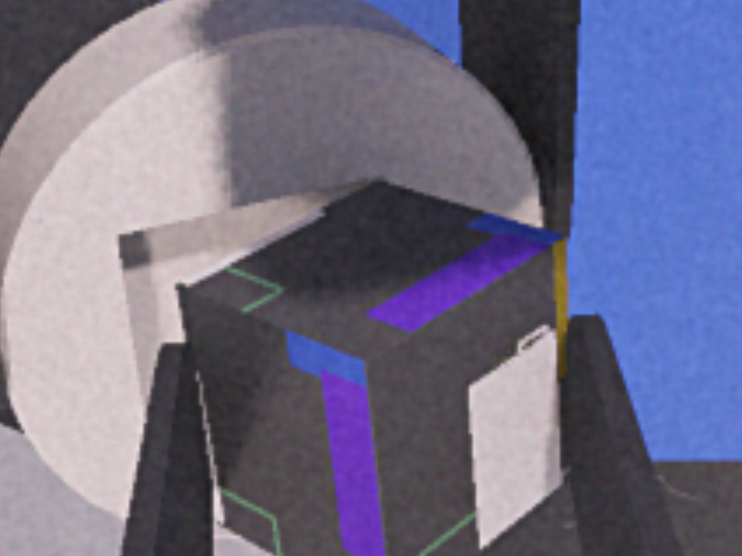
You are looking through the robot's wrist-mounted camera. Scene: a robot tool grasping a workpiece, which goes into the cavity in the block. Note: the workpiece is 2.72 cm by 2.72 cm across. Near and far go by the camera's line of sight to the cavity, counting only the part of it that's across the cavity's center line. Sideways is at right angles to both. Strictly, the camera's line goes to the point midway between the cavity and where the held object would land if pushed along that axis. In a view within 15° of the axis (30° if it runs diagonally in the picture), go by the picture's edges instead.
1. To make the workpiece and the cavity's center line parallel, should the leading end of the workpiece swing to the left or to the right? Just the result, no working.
right
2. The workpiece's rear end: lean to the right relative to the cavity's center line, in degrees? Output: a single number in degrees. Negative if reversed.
+24
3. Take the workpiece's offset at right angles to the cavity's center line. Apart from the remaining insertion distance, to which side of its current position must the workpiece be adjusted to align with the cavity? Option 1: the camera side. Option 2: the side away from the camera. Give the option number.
2
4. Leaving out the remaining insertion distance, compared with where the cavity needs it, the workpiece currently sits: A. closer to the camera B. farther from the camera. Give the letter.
A
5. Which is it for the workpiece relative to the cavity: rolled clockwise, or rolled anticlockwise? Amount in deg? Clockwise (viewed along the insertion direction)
1 degree anticlockwise
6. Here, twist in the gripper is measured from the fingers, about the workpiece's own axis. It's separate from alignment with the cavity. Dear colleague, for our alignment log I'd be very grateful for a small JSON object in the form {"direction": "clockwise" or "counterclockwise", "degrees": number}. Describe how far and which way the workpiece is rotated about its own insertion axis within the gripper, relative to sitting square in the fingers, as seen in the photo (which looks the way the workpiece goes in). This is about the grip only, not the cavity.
{"direction": "counterclockwise", "degrees": 2}
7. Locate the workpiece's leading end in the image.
[297, 348]
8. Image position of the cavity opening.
[266, 323]
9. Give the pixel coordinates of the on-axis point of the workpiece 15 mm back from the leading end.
[406, 394]
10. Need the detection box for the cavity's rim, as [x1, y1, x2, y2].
[116, 174, 396, 468]
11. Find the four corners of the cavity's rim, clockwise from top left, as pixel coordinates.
[116, 235], [385, 174], [396, 400], [152, 468]
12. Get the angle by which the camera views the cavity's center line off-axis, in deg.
35
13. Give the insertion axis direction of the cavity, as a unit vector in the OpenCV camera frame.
[-0.38, -0.44, 0.81]
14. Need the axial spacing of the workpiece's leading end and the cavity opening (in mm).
9.4
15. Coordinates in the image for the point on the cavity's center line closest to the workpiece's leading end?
[296, 367]
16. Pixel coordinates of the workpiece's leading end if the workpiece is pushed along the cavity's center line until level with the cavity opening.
[267, 305]
